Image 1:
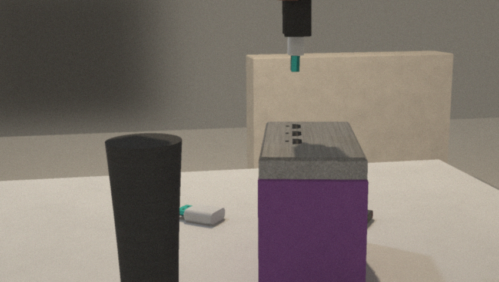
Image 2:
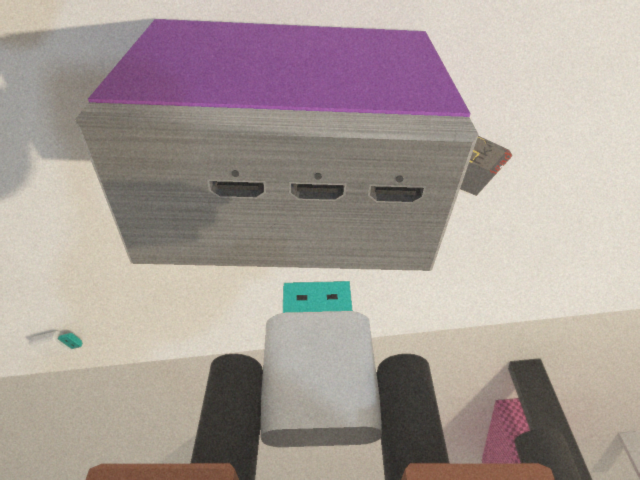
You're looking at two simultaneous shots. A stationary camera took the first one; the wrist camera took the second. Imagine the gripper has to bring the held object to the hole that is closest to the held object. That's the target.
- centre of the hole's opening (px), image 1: (296, 133)
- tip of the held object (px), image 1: (294, 71)
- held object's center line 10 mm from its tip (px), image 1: (295, 52)
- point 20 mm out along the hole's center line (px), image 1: (297, 98)
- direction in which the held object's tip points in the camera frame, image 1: [-0.02, 0.98, 0.18]
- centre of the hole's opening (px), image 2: (317, 191)
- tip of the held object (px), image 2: (316, 287)
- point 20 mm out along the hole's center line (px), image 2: (317, 242)
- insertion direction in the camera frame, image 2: [-0.01, -0.70, 0.72]
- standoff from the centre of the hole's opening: 35 mm
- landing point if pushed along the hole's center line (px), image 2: (316, 188)
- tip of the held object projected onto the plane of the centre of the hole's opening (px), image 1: (294, 133)

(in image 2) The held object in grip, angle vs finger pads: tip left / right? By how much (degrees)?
2° left

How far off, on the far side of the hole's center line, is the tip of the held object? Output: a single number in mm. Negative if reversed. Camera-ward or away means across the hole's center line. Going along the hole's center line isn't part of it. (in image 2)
-1

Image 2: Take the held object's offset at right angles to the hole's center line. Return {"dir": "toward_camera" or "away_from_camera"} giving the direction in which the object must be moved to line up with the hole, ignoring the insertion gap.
{"dir": "away_from_camera"}

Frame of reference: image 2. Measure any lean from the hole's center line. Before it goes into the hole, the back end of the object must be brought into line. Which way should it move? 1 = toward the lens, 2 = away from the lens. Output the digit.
1

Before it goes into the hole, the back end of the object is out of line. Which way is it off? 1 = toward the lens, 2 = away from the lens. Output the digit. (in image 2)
2

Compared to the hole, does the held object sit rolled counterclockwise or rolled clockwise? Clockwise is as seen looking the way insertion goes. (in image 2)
counterclockwise

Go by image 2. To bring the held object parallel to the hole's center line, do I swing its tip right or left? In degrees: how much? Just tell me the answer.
1° right

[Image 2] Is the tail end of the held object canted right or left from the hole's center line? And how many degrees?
1° right
